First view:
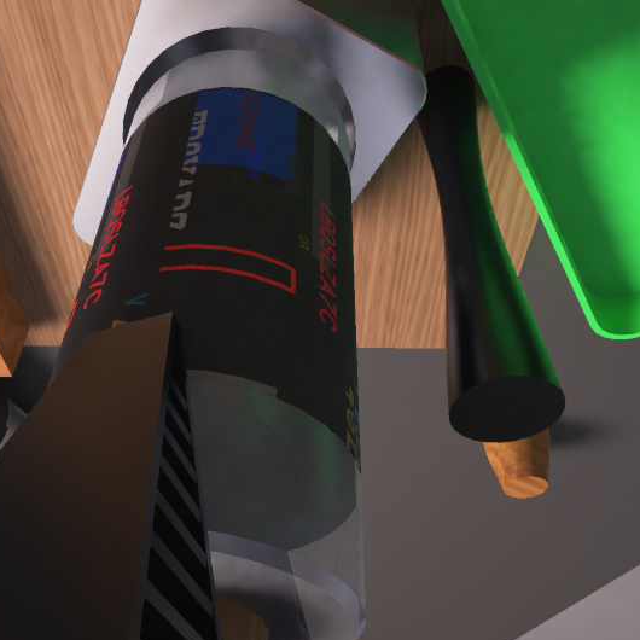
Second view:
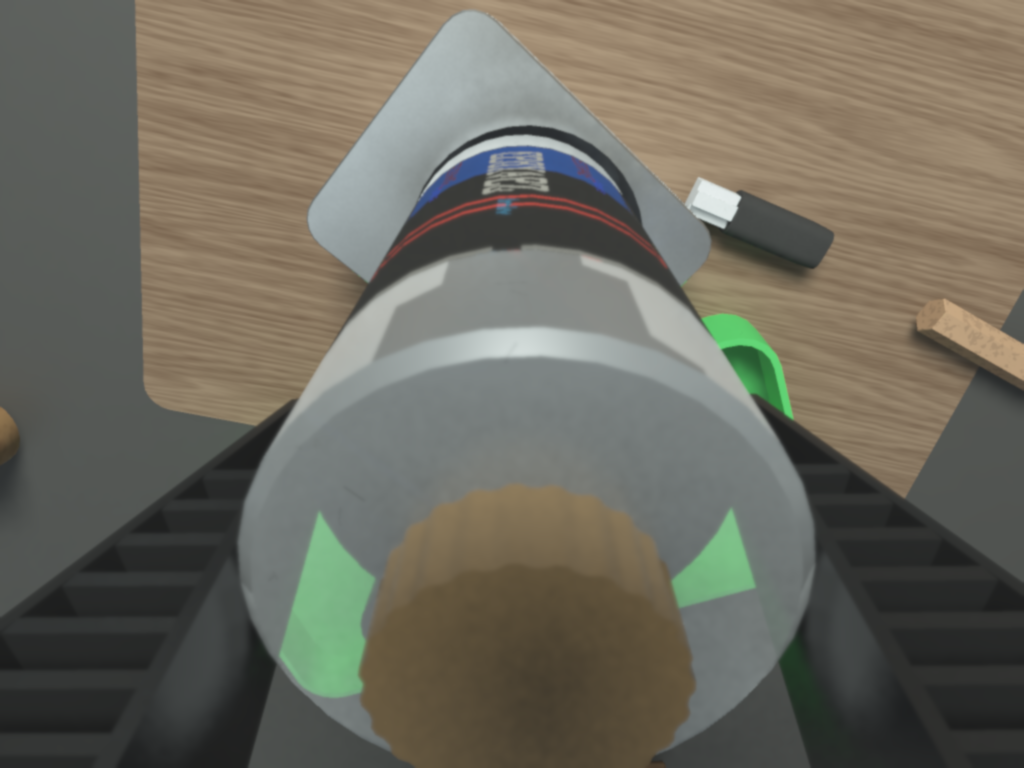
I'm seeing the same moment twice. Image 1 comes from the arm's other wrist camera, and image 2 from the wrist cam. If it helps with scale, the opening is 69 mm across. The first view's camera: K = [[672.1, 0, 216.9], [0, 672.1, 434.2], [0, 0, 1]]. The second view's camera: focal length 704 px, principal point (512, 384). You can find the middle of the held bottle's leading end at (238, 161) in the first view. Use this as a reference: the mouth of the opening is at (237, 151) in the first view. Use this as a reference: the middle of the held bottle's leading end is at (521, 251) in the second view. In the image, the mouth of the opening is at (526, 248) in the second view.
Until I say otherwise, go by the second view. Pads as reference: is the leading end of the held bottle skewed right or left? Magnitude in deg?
0.0 degrees
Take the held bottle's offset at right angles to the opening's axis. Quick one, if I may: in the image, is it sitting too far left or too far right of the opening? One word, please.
left
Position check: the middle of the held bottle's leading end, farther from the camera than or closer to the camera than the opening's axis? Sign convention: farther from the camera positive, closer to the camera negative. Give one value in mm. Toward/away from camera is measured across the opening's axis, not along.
0.0
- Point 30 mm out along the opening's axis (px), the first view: (229, 213)
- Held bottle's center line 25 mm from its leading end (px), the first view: (231, 212)
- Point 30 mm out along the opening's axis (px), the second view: (527, 281)
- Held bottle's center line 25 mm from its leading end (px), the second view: (521, 278)
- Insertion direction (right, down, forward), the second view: [0.01, -0.45, 0.89]
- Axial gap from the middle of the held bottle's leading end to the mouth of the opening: 2.7 mm
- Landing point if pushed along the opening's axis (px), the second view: (521, 248)
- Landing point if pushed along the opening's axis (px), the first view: (239, 156)
